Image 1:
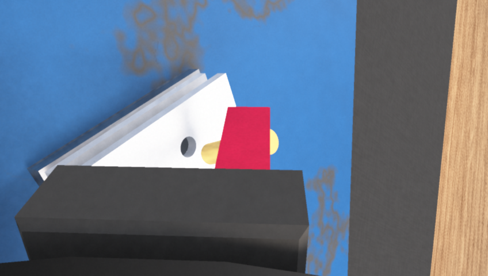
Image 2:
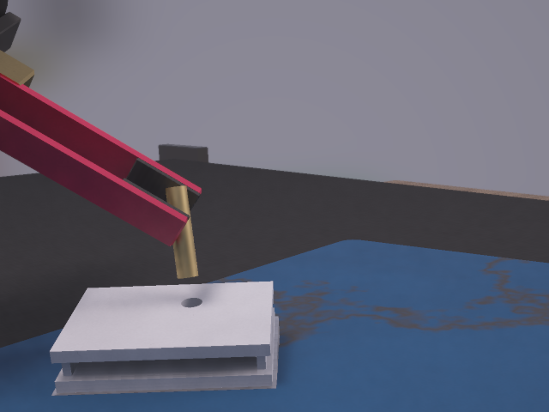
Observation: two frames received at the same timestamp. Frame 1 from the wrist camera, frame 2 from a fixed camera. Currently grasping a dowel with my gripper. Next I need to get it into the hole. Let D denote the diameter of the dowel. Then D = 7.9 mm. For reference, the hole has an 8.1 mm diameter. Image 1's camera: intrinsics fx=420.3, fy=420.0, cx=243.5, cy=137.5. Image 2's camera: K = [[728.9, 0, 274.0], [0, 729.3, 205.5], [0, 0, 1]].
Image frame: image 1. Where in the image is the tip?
(210, 153)
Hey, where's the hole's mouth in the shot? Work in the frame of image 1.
(188, 147)
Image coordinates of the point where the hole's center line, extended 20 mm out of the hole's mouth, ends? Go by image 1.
(227, 153)
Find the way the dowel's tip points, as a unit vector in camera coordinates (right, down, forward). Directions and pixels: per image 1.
[-0.57, 0.14, 0.81]
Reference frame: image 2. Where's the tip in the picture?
(187, 276)
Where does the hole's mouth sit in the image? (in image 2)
(191, 302)
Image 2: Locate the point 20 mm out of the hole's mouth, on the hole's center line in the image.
(187, 253)
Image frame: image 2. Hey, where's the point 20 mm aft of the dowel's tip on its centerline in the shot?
(180, 223)
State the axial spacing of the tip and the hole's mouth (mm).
11
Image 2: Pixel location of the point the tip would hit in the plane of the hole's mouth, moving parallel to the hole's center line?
(190, 304)
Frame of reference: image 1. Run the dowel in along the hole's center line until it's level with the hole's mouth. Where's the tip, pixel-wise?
(189, 150)
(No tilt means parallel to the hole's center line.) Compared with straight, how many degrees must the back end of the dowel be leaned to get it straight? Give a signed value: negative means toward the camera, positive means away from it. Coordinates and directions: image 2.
-20°
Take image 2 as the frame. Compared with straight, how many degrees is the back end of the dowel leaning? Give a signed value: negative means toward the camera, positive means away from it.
+20°
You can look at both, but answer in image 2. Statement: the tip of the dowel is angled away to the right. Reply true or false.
true
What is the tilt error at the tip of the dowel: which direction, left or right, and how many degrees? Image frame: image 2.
Right, 2°
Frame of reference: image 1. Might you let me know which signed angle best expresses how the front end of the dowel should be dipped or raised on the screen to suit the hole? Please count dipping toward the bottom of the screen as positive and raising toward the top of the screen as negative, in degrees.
-11°
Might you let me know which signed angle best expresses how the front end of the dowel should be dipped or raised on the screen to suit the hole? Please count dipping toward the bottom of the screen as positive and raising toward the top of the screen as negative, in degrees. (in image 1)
-11°
